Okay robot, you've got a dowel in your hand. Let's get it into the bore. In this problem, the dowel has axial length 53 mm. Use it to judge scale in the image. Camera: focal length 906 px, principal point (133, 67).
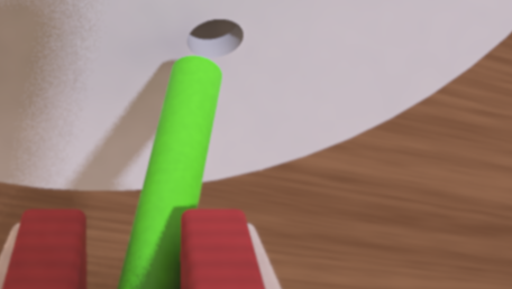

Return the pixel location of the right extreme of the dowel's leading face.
(222, 73)

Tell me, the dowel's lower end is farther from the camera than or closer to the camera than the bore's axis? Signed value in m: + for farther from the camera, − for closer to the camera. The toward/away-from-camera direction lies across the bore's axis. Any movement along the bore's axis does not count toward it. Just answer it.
0.0001

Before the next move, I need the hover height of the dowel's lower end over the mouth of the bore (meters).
0.0042

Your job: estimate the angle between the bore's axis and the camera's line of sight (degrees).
48

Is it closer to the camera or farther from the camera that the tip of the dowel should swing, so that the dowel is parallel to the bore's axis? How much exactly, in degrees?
5 degrees closer

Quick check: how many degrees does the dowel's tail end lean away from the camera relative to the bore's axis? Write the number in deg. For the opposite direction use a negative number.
-5

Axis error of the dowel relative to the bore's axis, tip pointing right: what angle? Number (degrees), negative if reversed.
17

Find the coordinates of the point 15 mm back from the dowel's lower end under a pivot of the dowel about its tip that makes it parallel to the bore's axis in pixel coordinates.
(219, 195)

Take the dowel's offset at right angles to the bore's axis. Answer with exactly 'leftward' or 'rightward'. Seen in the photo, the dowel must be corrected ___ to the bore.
rightward

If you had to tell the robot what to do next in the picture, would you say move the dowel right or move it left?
I'd say move it right.

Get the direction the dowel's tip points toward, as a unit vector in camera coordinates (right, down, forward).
[0.21, -0.72, 0.67]

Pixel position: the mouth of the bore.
(215, 38)

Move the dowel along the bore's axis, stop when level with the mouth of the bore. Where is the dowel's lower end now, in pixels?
(191, 44)
